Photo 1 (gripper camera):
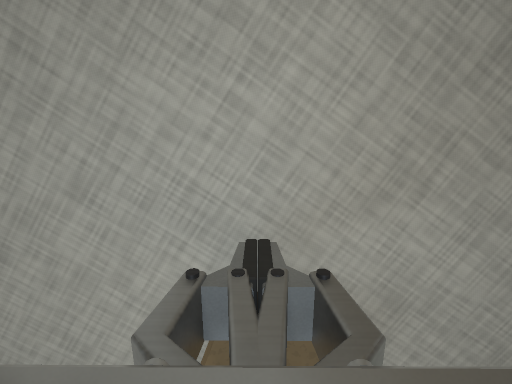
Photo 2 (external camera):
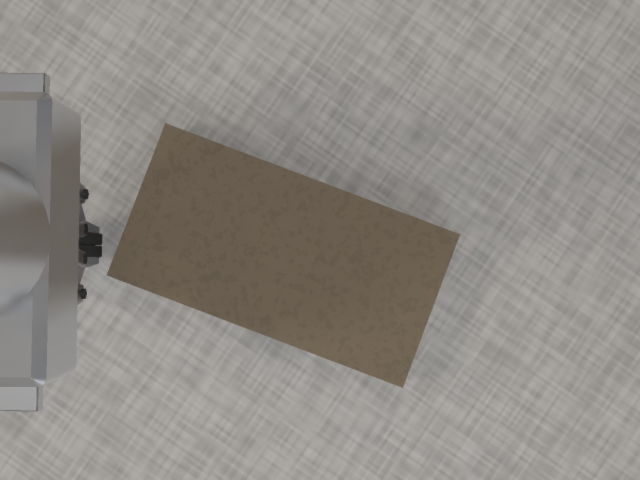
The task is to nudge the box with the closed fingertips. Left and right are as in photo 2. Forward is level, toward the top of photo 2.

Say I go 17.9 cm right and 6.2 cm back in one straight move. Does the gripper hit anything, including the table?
Yes
